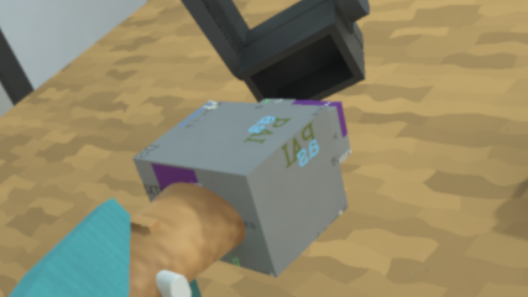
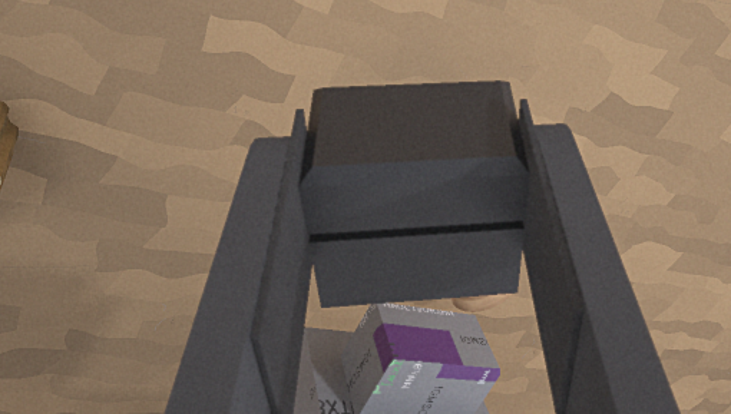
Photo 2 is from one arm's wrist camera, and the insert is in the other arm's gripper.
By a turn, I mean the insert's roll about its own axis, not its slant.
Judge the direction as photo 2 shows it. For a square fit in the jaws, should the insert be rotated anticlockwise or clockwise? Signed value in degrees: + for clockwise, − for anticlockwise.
5.8
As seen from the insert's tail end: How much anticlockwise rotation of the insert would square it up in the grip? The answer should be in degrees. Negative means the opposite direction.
5.8
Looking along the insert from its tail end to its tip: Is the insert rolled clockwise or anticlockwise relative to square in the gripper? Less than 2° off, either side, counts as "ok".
Clockwise
